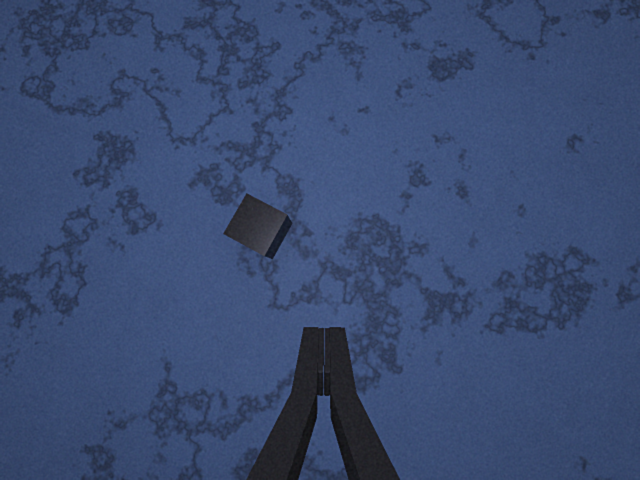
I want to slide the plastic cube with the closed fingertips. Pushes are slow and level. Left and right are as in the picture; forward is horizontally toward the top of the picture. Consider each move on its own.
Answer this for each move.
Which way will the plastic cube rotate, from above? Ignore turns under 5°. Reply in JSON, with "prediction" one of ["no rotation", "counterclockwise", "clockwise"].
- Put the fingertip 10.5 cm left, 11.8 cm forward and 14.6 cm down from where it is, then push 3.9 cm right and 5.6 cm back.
{"prediction": "counterclockwise"}
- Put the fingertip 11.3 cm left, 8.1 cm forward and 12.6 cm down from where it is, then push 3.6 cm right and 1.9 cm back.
{"prediction": "counterclockwise"}
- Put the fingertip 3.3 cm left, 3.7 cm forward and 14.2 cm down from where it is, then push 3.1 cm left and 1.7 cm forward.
{"prediction": "clockwise"}
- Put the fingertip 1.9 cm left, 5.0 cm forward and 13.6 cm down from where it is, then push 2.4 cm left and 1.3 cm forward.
{"prediction": "no rotation"}
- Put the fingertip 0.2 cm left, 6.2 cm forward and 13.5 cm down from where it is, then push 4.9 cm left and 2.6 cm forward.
{"prediction": "counterclockwise"}
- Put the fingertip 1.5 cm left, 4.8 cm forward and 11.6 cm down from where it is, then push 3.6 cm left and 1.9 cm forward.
{"prediction": "no rotation"}
